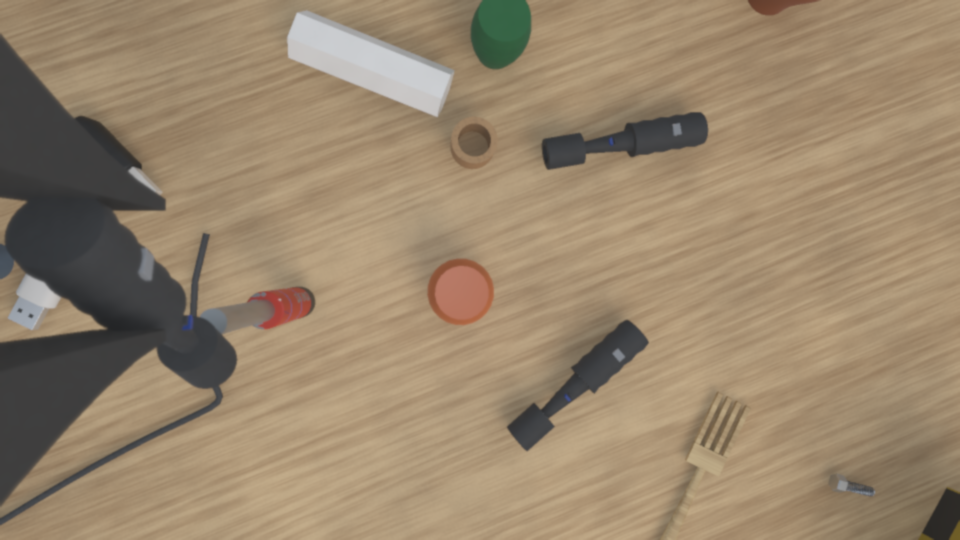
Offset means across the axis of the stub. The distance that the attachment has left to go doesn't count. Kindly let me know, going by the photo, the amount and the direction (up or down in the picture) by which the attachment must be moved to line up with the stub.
Up, 11.0 mm
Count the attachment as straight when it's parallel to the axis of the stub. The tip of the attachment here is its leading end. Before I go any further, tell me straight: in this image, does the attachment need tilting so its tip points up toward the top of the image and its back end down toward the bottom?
Yes
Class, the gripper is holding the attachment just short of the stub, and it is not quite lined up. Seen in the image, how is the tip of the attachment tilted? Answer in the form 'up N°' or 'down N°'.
down 24°
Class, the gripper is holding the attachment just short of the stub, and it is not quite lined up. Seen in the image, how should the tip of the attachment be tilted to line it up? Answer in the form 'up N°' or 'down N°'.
up 24°
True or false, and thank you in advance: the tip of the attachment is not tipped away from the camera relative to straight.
False
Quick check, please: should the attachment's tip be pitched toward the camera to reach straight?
Yes
